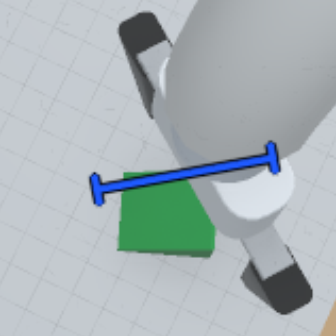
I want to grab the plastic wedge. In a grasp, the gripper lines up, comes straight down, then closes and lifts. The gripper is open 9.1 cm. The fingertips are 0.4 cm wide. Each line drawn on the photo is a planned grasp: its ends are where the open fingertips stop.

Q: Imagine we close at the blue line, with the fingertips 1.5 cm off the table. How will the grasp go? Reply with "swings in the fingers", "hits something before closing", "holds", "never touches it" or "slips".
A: slips
